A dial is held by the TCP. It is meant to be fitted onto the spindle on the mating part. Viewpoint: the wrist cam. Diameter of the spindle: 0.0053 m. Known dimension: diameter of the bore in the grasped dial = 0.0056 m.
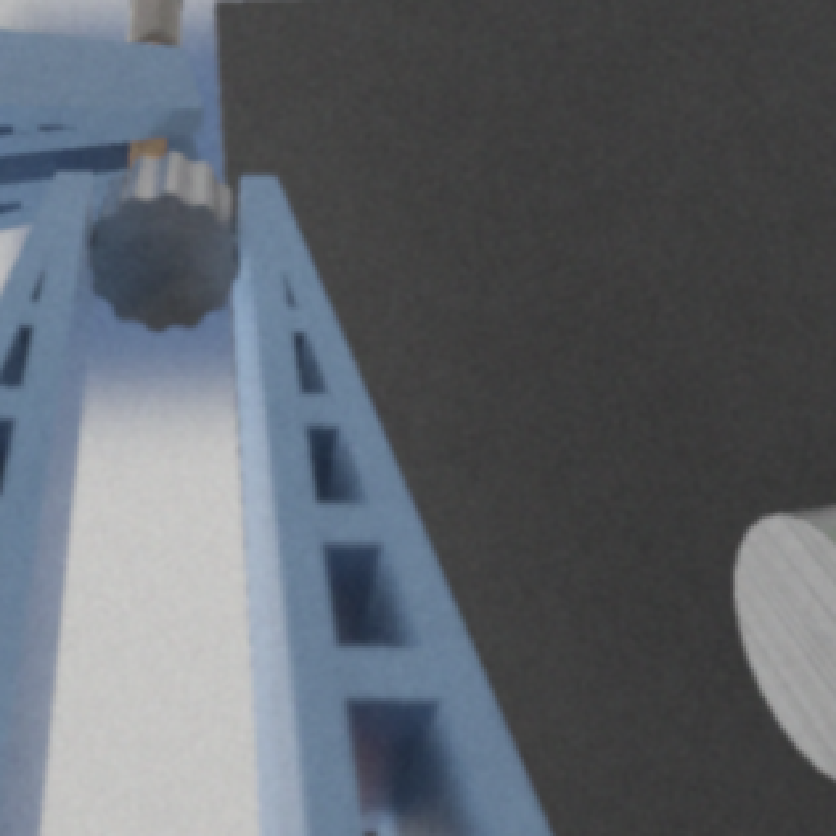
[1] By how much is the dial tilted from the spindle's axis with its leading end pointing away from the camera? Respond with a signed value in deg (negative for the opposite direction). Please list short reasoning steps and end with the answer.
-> If it were straight, the dial would be seen about 40° from end-on
It's seen about 23° from end-on
Its rear end leans 40 - 23 = 17° towards the camera, so its leading end points away from the camera
Final answer: 17

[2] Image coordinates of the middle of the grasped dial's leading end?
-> [168, 218]

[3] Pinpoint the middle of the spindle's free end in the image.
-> [147, 169]

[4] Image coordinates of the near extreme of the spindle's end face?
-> [147, 154]

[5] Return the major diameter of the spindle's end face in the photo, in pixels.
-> 36

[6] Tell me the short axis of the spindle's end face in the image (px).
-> 29

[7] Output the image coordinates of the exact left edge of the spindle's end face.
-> [129, 168]

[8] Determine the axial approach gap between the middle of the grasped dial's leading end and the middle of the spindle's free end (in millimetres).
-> 11.3

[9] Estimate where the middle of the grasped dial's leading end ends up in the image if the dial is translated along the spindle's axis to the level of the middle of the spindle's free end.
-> [169, 168]

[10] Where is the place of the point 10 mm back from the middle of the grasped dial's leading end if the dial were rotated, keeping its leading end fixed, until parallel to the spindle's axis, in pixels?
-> [167, 268]

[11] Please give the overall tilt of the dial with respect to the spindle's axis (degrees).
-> 18

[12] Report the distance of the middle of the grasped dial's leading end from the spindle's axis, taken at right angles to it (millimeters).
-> 3.2
